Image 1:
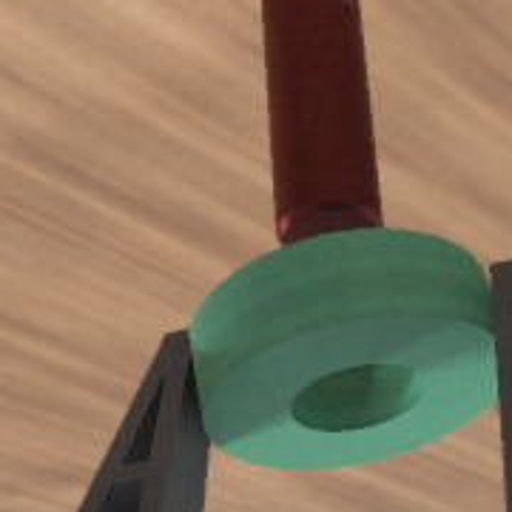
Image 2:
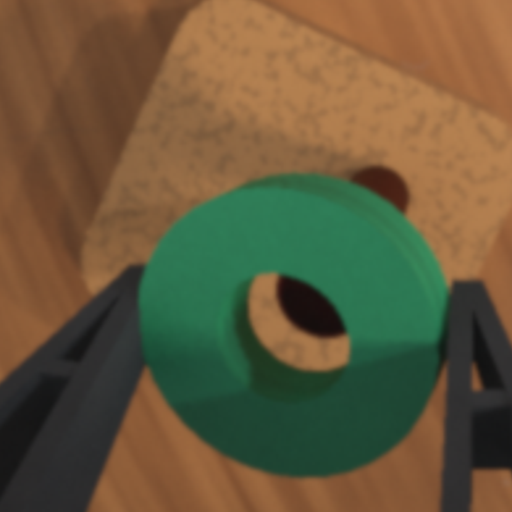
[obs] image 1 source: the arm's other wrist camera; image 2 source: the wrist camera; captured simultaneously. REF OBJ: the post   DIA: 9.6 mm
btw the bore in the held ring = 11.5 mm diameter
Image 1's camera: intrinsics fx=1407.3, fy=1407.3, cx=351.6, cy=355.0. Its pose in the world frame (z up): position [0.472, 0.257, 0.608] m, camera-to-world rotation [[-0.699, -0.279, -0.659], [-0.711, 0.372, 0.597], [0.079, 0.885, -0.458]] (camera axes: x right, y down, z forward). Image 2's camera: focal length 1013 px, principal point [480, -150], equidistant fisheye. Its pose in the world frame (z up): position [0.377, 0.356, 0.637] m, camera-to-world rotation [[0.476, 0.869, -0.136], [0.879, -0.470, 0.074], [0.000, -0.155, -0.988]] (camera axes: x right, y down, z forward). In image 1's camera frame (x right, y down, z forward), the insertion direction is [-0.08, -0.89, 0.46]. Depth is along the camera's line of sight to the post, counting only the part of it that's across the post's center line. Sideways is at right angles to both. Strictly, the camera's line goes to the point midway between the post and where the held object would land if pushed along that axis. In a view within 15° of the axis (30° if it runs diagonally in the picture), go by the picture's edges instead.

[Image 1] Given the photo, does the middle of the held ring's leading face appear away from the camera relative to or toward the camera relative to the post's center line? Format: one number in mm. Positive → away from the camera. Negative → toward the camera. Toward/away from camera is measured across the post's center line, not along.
0.6
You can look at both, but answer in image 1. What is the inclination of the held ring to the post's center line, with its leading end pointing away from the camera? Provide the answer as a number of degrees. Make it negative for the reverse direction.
2
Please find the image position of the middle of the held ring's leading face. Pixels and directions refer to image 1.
[339, 315]
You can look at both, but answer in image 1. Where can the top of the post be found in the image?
[330, 237]
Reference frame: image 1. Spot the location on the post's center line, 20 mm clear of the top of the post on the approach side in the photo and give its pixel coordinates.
[348, 443]
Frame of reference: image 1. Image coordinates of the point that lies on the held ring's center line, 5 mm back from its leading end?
[350, 364]
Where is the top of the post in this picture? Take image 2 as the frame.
[322, 295]
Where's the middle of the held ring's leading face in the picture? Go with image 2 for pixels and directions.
[309, 311]
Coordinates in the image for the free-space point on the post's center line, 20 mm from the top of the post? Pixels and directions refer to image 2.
[284, 363]
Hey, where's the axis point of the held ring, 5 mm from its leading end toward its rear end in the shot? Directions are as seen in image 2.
[292, 327]
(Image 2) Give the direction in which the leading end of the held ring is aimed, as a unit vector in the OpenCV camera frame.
[0.12, 0.15, 0.98]
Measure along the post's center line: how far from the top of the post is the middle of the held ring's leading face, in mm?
7.6 mm
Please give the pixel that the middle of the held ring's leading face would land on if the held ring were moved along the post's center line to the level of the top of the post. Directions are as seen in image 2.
[322, 289]
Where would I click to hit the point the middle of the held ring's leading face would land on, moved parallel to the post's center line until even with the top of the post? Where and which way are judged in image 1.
[332, 240]
